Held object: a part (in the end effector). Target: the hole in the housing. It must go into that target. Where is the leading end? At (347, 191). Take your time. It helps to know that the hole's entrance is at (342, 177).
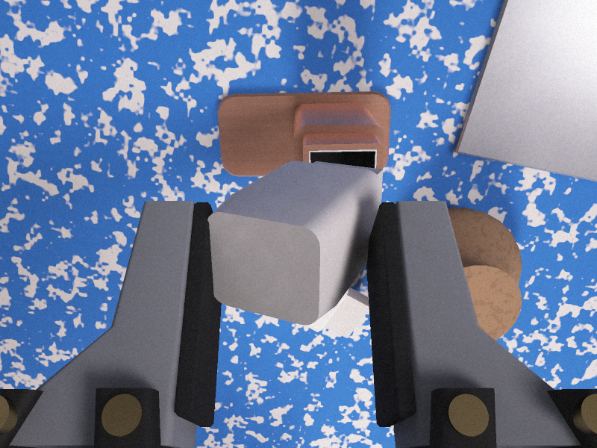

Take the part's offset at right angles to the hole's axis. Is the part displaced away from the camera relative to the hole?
No
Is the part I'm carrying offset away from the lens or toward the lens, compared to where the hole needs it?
It's offset toward the lens.
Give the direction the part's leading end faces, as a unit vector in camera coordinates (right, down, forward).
[0.42, -0.34, 0.84]
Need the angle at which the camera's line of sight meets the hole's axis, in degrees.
17.8°
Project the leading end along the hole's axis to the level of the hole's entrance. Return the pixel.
(342, 171)
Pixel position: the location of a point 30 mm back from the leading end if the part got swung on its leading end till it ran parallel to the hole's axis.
(366, 258)
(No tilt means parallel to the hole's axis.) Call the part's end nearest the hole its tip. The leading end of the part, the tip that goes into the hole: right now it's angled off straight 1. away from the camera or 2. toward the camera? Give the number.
1
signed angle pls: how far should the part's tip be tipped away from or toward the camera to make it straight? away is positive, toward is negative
-7.5°
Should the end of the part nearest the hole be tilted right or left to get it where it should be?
left
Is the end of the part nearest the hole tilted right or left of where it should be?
right
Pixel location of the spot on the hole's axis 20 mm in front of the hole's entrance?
(351, 208)
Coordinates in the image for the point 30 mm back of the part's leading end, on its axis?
(282, 250)
